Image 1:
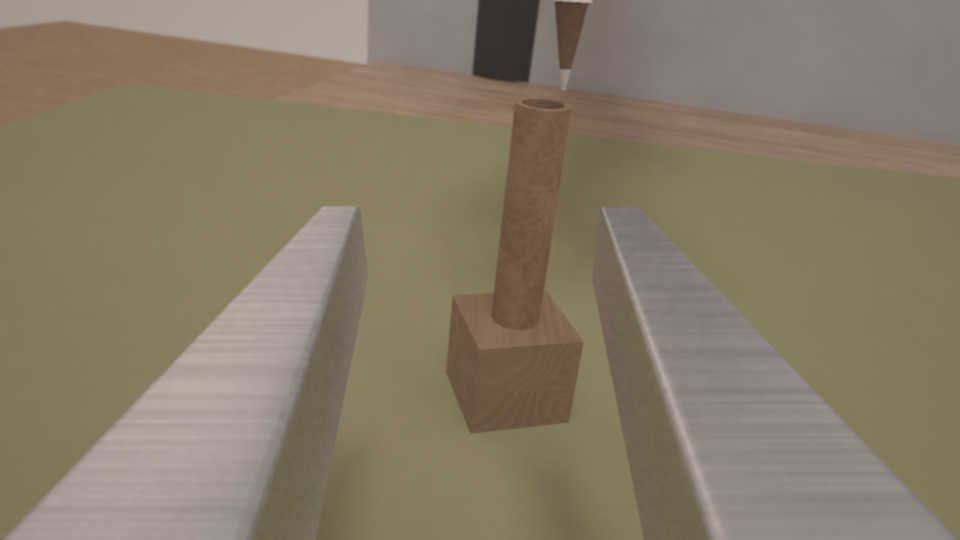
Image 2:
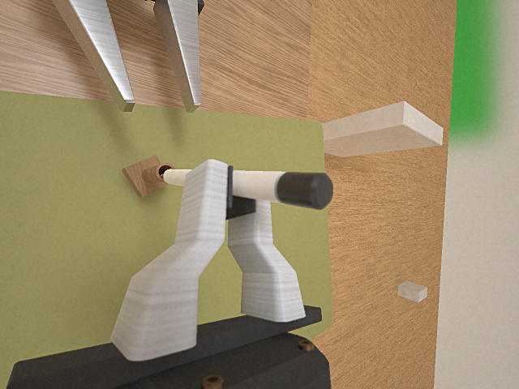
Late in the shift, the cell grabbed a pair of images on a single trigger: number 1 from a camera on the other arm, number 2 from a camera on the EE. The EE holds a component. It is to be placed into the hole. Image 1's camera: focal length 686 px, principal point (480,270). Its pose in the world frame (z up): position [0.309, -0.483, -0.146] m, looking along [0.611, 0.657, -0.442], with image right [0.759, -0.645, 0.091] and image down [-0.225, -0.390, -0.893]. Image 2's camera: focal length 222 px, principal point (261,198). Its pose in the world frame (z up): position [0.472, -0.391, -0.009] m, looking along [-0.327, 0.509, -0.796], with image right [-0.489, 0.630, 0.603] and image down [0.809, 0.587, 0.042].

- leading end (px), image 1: (563,90)

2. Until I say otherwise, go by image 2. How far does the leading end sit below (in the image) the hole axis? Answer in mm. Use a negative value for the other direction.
2.8

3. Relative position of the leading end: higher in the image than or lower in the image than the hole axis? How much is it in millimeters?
lower, 2.8 mm
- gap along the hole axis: 3.5 mm
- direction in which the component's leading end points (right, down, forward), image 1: [-0.05, 0.93, 0.37]

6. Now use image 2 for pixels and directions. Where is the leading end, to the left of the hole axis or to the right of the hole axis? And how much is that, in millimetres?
left, 4.3 mm

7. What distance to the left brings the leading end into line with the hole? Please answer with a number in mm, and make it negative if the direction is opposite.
-4.3
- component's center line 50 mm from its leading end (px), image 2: (188,178)
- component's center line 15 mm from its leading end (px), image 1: (569,27)
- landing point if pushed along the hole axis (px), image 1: (561,104)
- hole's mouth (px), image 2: (166,172)
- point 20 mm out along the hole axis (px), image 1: (554,20)
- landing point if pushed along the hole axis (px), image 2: (160,175)
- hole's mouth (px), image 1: (543,104)
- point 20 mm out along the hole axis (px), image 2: (174,170)
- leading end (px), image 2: (161,175)

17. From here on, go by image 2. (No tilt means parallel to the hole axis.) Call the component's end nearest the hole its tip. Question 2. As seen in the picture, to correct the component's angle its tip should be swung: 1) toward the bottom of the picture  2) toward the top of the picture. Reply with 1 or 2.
1

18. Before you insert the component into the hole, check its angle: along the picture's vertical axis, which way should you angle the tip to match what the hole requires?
Down

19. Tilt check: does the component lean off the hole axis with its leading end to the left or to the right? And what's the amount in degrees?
left, 3.2 deg

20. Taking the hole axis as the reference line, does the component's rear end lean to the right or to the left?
right

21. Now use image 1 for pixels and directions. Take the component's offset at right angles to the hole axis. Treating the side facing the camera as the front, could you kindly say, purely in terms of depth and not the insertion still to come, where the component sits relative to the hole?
Behind it

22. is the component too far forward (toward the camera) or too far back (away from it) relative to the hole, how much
too far back, 2.4 mm

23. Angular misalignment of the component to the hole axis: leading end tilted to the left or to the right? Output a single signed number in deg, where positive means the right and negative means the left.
2.9

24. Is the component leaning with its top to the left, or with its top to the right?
Top to the left

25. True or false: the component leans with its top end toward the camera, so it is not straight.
False

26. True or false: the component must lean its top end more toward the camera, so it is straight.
True
